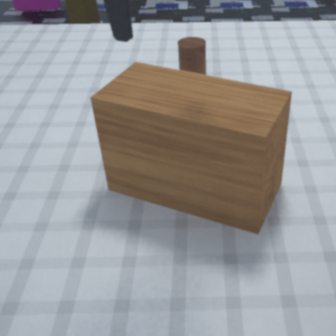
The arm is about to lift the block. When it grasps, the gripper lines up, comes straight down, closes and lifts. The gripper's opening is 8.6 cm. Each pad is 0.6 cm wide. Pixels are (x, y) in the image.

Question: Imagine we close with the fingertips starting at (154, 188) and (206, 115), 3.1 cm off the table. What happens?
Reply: It's held firmly, and lifts cleanly.
